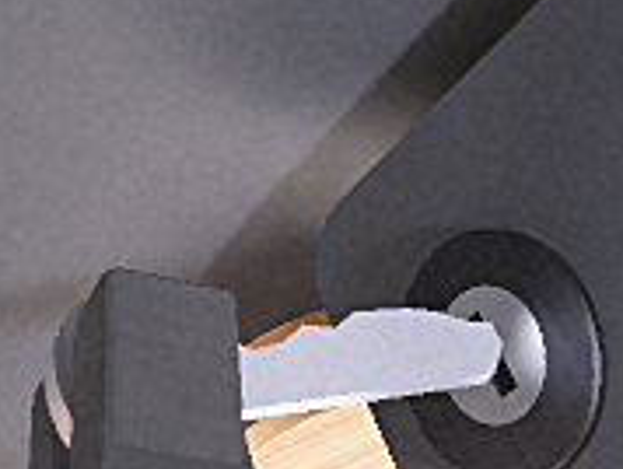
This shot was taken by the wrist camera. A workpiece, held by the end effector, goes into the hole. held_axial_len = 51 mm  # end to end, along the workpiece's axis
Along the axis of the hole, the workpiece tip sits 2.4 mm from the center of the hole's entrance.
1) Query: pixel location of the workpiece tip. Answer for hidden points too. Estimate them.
[491, 338]
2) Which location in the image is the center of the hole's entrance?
[489, 354]
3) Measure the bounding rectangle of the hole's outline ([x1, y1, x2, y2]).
[461, 310, 518, 400]
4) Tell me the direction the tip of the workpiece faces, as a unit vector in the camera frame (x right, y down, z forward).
[0.89, 0.03, 0.45]
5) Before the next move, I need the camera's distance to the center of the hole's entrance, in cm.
15.0 cm
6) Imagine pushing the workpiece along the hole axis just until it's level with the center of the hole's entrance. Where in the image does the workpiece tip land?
[505, 338]
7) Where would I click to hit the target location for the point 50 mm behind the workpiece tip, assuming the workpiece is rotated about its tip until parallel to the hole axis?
[108, 329]
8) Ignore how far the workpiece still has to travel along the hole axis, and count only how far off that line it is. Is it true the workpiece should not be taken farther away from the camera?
No
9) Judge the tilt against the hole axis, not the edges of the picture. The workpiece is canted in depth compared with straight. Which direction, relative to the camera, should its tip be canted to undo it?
Away from the camera
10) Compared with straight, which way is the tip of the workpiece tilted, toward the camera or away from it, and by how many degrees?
Toward the camera, 10°
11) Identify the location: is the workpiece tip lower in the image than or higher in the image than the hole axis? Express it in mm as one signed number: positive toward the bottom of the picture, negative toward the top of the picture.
-2
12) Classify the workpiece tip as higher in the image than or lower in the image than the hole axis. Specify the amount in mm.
higher, 2 mm
